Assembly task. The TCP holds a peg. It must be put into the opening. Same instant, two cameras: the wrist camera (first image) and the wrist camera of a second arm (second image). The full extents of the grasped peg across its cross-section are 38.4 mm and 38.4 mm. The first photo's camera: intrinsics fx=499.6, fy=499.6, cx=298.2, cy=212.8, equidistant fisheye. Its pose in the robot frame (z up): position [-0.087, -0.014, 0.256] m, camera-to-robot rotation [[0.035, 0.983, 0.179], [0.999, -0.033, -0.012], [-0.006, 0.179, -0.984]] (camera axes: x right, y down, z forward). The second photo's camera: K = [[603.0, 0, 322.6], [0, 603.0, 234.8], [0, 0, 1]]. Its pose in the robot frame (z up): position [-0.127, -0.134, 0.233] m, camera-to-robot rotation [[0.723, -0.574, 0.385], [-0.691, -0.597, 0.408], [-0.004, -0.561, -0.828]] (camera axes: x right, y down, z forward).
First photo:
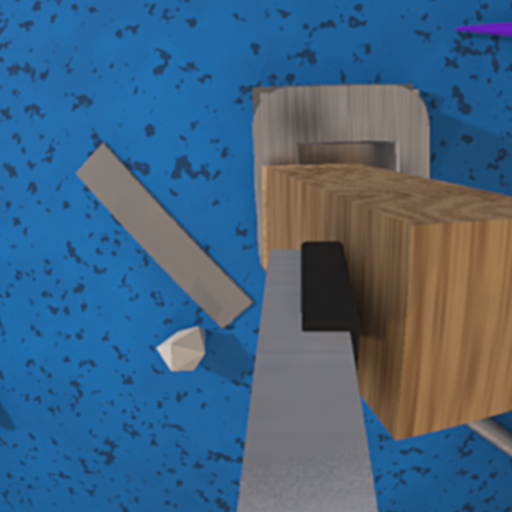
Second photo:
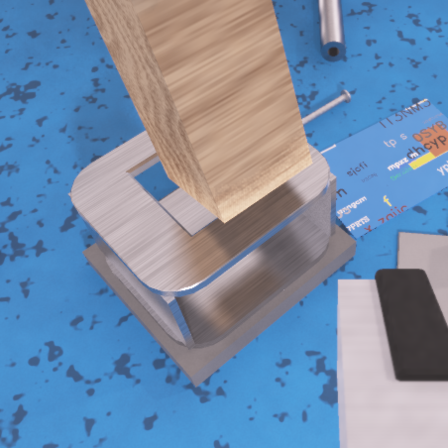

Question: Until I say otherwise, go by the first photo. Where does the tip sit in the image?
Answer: [311, 214]

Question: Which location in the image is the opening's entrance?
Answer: [349, 193]

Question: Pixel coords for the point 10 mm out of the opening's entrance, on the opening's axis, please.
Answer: [351, 196]

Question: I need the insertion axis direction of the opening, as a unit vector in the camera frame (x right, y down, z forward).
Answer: [0.01, -0.18, 0.98]

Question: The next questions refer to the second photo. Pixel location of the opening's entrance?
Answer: [202, 172]

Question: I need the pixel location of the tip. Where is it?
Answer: [238, 170]

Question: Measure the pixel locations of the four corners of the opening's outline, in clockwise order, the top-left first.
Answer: [128, 171], [211, 119], [276, 173], [191, 233]

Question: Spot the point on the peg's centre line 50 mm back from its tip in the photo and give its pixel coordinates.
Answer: [192, 42]

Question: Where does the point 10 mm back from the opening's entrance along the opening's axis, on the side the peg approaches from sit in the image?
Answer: [197, 155]

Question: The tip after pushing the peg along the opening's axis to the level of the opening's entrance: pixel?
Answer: [241, 186]

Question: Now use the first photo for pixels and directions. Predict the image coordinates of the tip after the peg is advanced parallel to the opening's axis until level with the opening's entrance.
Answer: [311, 210]

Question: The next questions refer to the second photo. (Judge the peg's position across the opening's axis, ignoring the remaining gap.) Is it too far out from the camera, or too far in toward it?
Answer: Too far in toward the camera, 10.3 mm.

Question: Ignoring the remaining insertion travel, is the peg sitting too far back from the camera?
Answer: No.

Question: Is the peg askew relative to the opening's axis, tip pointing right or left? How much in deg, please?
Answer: Right, 7°

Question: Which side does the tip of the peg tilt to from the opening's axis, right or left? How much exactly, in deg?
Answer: Right, 7°

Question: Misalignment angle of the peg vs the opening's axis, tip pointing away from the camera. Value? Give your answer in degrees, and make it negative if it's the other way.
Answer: -14

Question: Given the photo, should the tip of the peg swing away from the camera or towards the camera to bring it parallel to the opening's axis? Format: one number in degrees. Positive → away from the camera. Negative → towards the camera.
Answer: 14

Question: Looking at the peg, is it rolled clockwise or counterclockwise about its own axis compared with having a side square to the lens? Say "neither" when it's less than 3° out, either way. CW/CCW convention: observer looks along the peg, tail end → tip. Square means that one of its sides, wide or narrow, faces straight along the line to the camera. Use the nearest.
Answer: Counterclockwise

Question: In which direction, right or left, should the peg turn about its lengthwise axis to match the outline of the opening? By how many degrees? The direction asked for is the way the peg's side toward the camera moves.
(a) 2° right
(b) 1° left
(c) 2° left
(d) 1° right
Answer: a

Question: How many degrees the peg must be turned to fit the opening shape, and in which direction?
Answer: 2° counterclockwise
